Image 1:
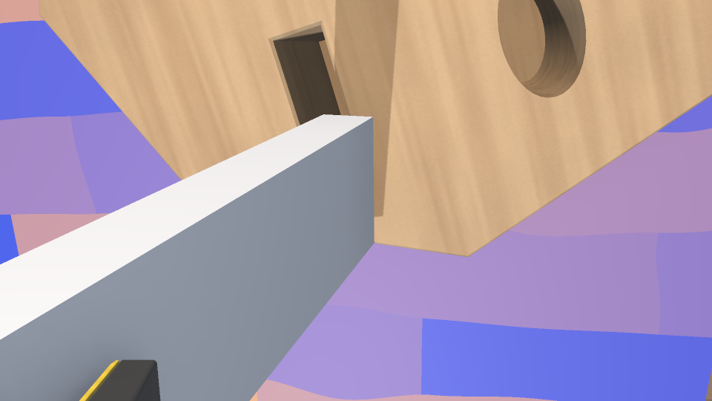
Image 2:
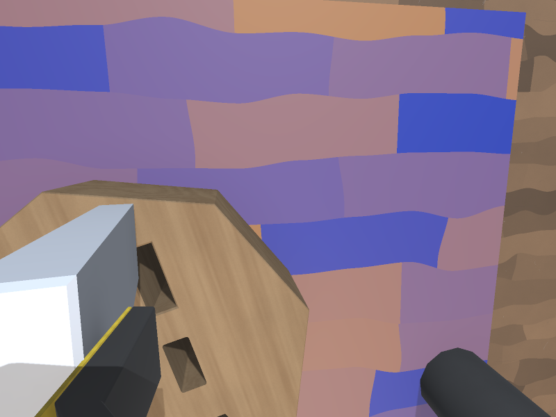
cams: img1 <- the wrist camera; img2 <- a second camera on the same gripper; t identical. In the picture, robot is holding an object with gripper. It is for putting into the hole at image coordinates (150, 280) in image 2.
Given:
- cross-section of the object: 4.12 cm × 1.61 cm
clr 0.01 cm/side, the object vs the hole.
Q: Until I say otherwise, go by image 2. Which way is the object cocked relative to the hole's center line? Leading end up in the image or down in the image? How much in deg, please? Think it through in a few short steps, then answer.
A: Leading end at (119, 242)
50 mm back along its center line: (106, 267)
If it were straight, that would be at (80, 277)
The difference has a component of 8.0 px up in the image
At about 2.44 px/mm, that's 8.0 / 2.44 = 3.3 mm
Its rear end leans asin(3.3 / 50) = 4° that way, so its leading end points down in the image
So: 4° down
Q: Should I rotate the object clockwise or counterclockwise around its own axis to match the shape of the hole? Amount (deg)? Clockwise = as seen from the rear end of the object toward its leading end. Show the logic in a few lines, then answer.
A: Across its leading end, its midline runs from (105, 243) to (133, 241)
Matched to the hole, that would run from (106, 247) to (133, 237)
So it's rolled about 17° clockwise
So: 17° counterclockwise
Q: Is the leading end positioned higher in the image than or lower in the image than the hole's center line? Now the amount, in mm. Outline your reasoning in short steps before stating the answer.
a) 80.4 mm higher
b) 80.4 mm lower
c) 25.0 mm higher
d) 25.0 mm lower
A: Leading end at (119, 242), hole at (150, 280)
Gap along the axis ≈ 6.7 mm
Pushed straight in, it lands at (123, 239)
Its miss has a component of 42.5 px up in the image
Scale that way ≈ 1.7 px/mm
Offset = 42.5 / 1.7 = 25.0 mm
So: c
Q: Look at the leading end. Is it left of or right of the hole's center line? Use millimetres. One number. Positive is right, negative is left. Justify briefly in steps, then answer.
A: Leading end at (119, 242), hole at (150, 280)
Gap along the axis ≈ 6.7 mm
Pushed straight in, it lands at (123, 239)
Its miss has a component of 23.3 px left
Scale that way ≈ 1.87 px/mm
Offset = 23.3 / 1.87 = 12.5 mm
So: -12.5
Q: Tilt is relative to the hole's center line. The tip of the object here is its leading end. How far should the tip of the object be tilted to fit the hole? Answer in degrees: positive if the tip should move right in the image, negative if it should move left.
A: +11°
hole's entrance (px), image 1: (315, 97)
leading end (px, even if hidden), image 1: (350, 179)
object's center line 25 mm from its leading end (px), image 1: (319, 205)
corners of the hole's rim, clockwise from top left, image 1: (272, 40), (320, 24), (358, 152), (311, 164)
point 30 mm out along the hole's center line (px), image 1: (290, 107)
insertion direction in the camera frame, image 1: [0.15, -0.27, 0.95]
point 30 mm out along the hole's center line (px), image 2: (136, 304)
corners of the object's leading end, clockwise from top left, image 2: (102, 207), (131, 205), (136, 276), (108, 279)
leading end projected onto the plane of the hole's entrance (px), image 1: (354, 174)
